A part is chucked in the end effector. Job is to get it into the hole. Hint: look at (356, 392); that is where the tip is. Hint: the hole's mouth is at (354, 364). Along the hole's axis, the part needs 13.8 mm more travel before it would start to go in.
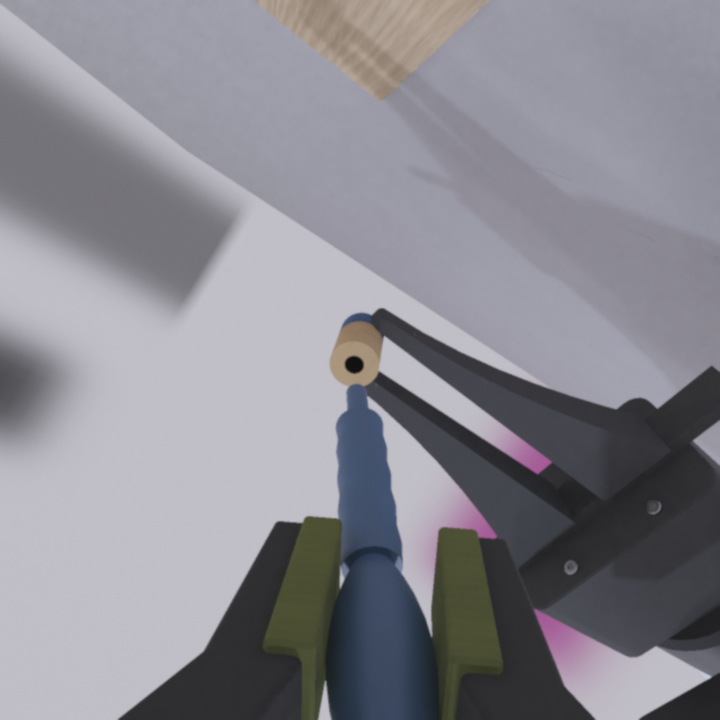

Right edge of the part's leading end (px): (366, 393)
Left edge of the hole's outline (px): (344, 362)
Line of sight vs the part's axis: 31°
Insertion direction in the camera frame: [0.08, -0.40, 0.91]
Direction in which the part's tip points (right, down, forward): [-0.06, -0.47, 0.88]
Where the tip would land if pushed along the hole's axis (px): (361, 367)
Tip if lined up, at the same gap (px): (348, 389)
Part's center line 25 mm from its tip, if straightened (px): (343, 452)
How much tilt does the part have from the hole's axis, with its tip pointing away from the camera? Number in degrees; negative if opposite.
-3
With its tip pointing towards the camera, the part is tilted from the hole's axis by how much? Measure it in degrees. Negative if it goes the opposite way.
3
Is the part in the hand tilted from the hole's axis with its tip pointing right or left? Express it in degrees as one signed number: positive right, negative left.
-9
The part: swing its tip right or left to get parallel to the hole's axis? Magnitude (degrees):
9° right
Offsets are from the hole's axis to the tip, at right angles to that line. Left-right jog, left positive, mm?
2.0 mm
